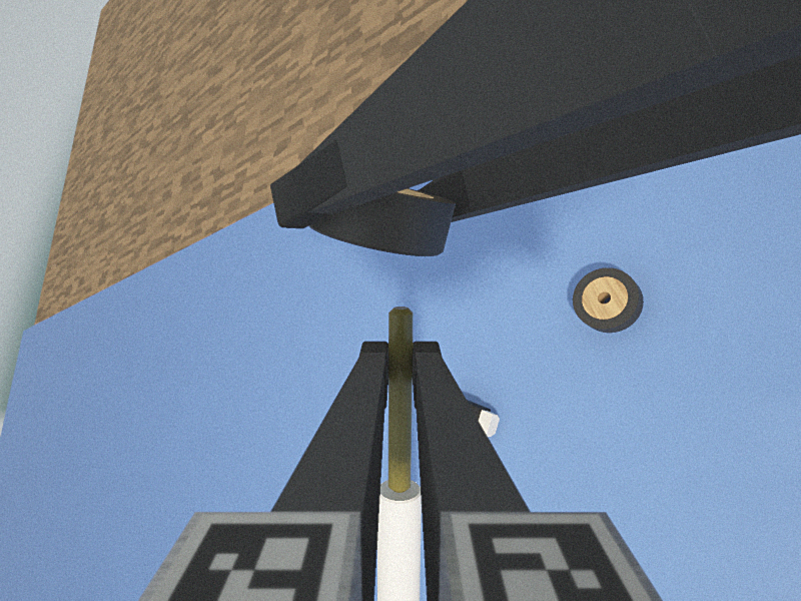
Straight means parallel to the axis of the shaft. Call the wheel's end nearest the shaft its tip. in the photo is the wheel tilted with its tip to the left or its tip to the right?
left
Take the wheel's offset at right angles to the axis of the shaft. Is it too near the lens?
Yes
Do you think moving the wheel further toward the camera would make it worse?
Yes
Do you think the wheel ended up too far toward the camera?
Yes
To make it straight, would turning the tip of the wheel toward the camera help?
Yes
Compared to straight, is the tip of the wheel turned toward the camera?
No
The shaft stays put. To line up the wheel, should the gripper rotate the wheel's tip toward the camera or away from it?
Rotate the tip 5.9° toward the camera.
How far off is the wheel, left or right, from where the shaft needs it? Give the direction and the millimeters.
7.7 mm left
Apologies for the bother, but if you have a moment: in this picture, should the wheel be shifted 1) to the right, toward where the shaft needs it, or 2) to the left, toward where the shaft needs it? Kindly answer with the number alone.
1
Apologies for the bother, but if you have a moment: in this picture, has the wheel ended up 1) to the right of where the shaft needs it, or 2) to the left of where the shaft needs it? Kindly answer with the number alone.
2
